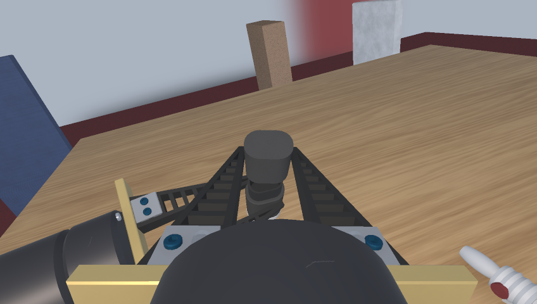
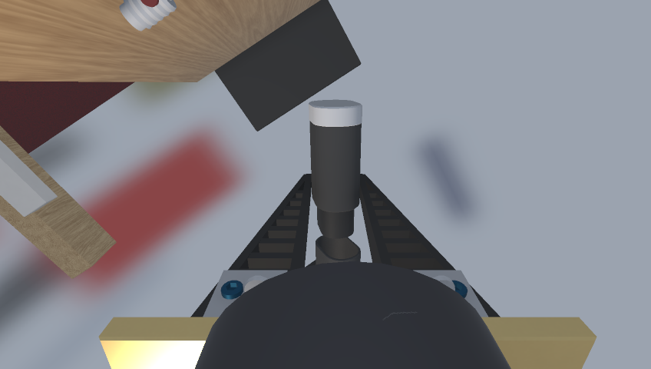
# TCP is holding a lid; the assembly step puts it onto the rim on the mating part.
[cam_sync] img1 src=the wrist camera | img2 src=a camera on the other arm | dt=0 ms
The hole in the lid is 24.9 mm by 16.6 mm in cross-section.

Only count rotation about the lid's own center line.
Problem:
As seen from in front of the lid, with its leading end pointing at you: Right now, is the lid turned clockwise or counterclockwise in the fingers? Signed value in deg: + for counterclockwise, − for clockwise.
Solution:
0

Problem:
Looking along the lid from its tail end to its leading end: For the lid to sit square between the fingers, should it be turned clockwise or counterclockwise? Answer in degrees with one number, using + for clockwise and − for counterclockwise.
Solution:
0

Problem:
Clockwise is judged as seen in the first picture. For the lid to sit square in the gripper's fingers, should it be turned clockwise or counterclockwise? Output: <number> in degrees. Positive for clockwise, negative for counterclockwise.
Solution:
0

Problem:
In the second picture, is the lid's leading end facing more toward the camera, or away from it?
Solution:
toward
